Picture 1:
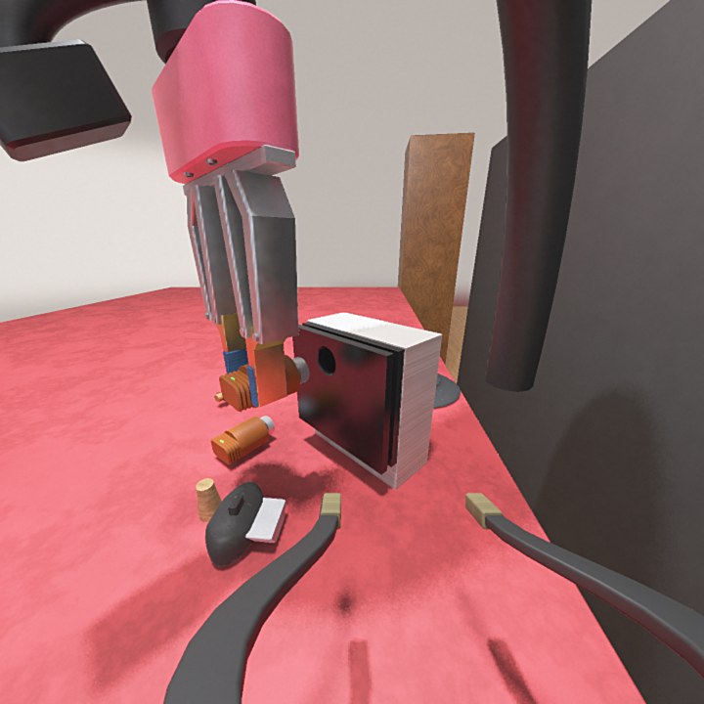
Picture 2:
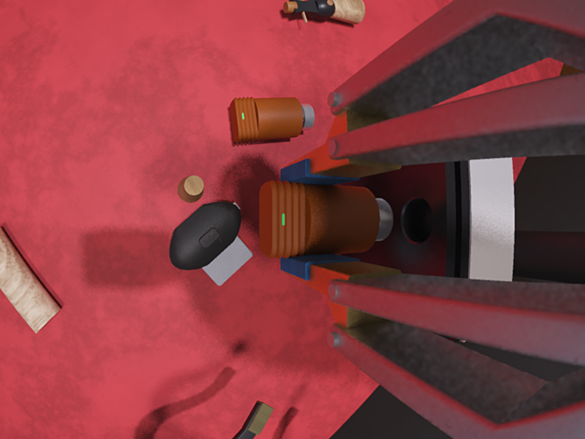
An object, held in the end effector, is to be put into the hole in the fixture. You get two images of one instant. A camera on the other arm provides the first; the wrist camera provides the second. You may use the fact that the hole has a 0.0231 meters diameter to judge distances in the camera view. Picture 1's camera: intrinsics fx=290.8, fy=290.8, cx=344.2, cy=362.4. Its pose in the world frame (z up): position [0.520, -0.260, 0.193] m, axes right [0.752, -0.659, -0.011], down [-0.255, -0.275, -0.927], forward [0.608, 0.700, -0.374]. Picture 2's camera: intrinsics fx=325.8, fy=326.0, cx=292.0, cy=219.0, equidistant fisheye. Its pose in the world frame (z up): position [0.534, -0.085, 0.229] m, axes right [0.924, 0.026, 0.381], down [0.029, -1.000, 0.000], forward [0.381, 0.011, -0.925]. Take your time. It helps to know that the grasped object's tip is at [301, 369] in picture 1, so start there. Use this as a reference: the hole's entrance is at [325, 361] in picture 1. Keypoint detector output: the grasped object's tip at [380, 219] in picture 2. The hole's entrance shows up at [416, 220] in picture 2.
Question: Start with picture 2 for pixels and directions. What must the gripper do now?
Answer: It's lined up and straight, so push it straight in.
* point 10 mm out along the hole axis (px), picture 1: [316, 364]
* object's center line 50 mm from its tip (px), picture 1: [239, 390]
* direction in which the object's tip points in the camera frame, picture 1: [0.73, -0.26, 0.63]
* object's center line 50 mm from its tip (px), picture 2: [282, 219]
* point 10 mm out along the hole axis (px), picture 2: [402, 220]
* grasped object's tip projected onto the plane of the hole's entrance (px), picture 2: [415, 219]
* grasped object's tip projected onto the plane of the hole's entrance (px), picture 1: [325, 361]
